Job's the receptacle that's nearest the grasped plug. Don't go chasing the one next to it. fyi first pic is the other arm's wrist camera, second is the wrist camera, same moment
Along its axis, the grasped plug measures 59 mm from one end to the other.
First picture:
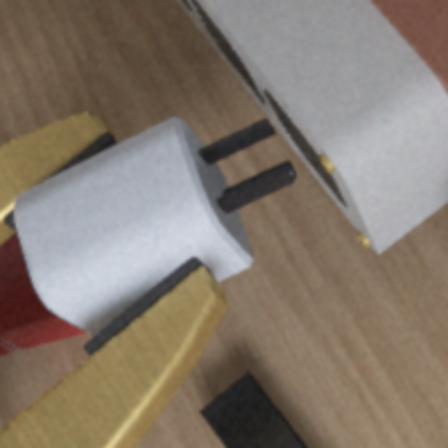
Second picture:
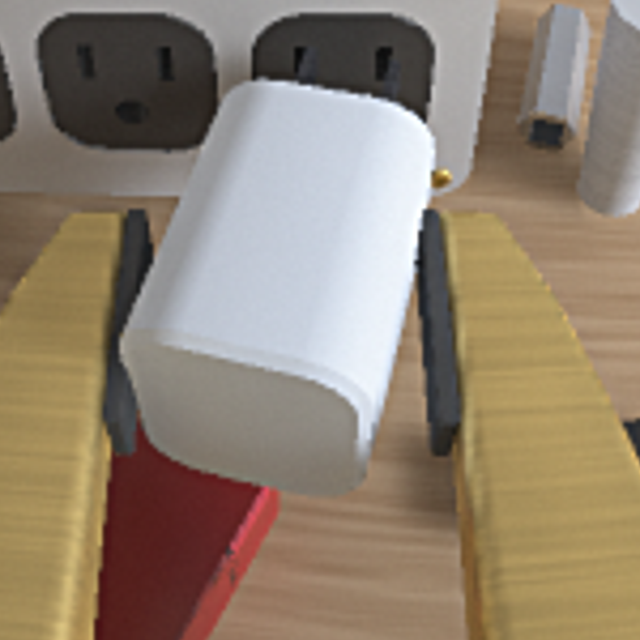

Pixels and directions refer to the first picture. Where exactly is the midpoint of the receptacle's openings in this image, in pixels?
(305, 148)
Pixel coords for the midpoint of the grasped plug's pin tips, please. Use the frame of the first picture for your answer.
(287, 158)
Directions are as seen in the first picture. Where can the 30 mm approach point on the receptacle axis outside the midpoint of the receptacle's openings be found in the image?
(198, 229)
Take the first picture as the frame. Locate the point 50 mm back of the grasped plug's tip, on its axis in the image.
(89, 253)
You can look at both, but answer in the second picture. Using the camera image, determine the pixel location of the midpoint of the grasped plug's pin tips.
(352, 90)
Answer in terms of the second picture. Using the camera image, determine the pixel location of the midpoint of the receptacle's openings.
(342, 87)
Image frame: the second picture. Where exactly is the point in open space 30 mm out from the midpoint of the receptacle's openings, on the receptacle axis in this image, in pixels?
(348, 234)
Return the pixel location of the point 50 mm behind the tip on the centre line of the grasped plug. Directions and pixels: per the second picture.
(264, 368)
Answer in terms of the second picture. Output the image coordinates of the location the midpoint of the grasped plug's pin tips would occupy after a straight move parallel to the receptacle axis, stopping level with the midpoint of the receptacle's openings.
(351, 68)
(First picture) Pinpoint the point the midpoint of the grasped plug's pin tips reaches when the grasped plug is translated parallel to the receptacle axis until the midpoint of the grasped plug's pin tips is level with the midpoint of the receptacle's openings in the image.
(305, 145)
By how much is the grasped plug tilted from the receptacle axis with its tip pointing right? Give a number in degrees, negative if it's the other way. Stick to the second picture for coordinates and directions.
15
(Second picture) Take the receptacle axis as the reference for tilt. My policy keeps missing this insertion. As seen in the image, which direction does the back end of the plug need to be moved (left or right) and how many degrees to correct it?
Right, 15 degrees
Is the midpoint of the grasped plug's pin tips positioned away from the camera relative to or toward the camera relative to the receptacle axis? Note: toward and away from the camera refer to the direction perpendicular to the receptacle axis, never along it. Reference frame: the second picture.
toward
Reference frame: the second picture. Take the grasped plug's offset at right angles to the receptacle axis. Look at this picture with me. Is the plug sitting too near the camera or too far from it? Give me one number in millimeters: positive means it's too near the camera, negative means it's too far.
+4.0 mm
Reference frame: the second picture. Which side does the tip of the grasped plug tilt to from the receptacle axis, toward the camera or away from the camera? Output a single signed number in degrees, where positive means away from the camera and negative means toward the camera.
-1
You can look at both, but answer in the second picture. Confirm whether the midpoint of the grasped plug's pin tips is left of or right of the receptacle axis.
right
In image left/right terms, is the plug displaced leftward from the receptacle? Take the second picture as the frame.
No
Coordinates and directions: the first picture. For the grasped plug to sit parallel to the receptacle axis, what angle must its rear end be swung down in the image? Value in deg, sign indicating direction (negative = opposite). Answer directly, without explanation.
12
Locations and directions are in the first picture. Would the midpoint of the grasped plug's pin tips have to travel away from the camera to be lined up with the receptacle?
yes
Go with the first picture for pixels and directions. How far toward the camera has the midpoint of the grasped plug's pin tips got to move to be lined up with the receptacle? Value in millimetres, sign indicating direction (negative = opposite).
-4.3
